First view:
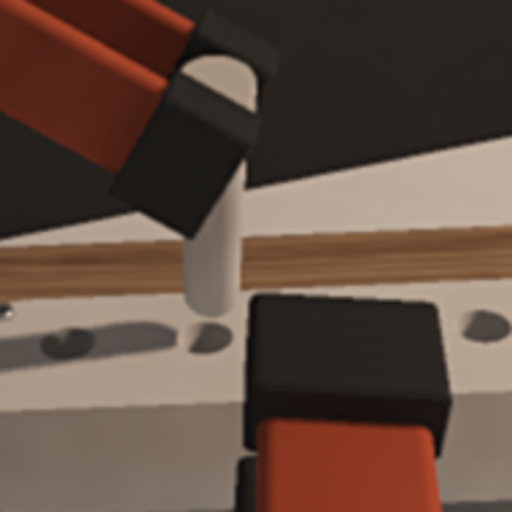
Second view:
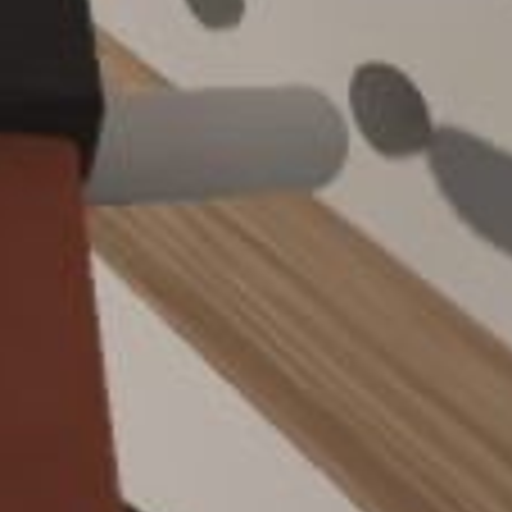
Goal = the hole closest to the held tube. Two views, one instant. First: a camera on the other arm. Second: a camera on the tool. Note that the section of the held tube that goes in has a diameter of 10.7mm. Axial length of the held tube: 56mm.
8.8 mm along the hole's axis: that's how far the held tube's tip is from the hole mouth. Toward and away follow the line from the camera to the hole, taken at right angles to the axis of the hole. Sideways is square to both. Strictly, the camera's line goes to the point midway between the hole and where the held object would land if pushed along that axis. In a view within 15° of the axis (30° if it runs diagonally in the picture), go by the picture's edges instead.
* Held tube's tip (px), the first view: (211, 298)
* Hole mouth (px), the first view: (205, 337)
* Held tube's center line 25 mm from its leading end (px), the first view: (213, 211)
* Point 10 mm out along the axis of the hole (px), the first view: (202, 295)
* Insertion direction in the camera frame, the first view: [0.06, 0.85, 0.53]
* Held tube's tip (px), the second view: (312, 137)
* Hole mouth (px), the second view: (389, 113)
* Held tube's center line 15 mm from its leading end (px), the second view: (200, 143)
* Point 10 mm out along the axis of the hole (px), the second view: (316, 145)
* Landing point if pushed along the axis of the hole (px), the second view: (375, 109)
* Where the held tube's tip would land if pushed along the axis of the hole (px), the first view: (213, 335)
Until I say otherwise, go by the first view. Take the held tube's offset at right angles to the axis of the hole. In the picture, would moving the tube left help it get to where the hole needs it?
Yes
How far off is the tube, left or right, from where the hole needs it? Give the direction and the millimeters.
2 mm right
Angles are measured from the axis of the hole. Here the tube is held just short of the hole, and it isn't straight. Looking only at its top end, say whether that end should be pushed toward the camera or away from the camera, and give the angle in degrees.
Away from the camera, 18°
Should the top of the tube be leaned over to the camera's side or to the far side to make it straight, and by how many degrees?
To the far side, 18 degrees.
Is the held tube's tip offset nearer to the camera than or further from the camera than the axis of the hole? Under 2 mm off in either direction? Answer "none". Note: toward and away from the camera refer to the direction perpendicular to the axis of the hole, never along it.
none
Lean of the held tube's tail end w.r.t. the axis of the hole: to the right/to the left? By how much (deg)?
3° right
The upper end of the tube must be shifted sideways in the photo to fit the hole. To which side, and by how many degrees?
Left, 3°
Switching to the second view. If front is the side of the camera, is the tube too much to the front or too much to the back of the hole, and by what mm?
Too much to the back, 2 mm.
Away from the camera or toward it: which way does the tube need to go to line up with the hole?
toward
